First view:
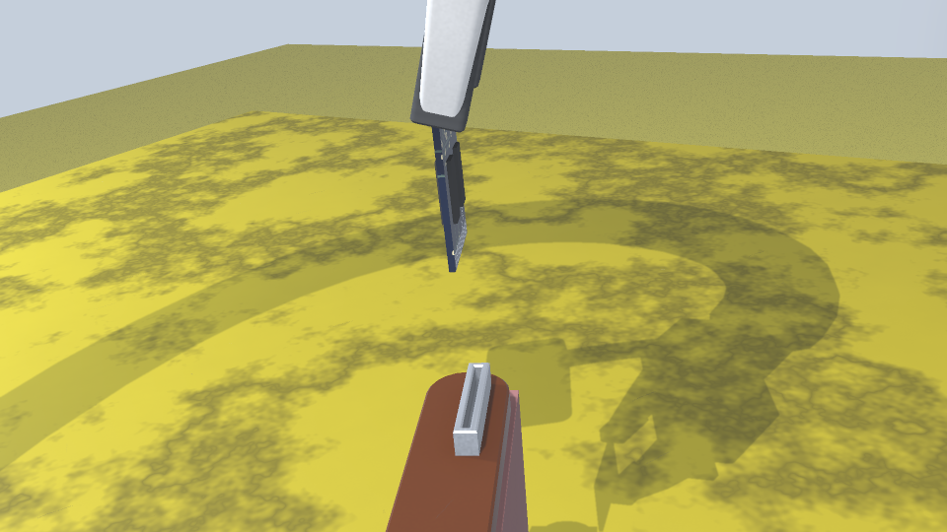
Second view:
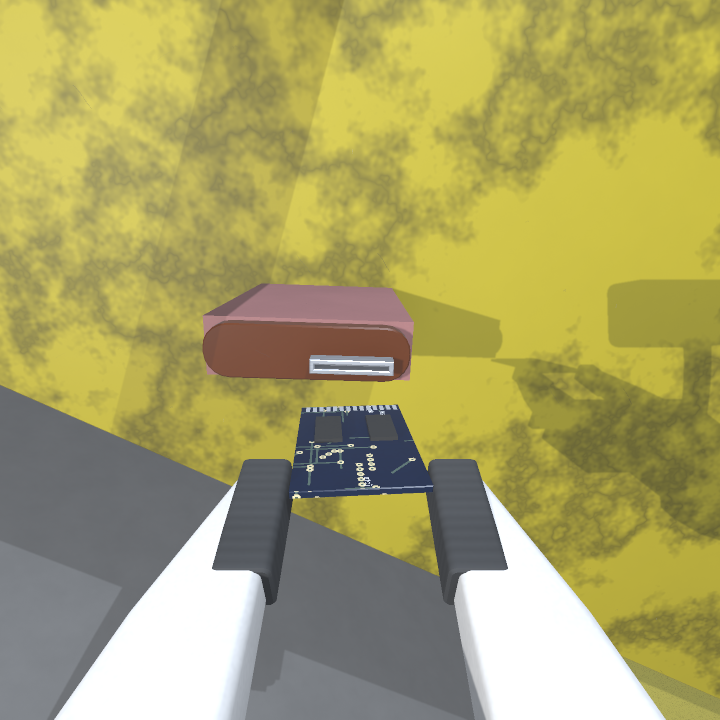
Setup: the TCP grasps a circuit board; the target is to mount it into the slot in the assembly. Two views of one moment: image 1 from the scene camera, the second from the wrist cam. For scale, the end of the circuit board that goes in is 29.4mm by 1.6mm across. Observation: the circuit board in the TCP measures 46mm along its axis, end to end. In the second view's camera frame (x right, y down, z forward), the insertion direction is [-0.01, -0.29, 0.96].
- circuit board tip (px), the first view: (458, 251)
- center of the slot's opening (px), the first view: (472, 394)
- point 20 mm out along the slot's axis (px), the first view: (466, 325)
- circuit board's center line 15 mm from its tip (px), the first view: (451, 191)
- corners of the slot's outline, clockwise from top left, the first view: (474, 365), (481, 365), (469, 427), (461, 427)
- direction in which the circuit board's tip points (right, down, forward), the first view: [0.10, 0.94, 0.33]
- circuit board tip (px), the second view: (350, 408)
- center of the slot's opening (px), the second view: (351, 368)
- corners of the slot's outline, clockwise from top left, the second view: (314, 364), (389, 366), (388, 371), (314, 369)
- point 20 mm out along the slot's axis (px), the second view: (351, 385)
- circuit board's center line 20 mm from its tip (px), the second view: (354, 436)
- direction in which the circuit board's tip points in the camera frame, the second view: [-0.07, -0.26, 0.96]
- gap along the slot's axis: 40.2 mm
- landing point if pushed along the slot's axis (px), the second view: (351, 367)
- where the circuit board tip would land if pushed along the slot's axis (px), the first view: (472, 394)

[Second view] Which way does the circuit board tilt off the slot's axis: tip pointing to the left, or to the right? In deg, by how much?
4° left

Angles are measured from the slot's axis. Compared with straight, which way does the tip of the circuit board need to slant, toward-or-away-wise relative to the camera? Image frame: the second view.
Toward the camera

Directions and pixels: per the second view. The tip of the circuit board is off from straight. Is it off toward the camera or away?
away

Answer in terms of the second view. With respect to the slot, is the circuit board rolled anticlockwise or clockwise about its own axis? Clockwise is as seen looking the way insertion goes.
anticlockwise

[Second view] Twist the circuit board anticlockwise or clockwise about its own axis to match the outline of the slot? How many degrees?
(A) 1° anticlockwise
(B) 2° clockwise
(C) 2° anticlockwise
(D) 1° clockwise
B

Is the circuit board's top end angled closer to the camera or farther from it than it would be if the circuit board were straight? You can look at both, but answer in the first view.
It's angled farther from the camera.

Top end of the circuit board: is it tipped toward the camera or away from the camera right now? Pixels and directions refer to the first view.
away
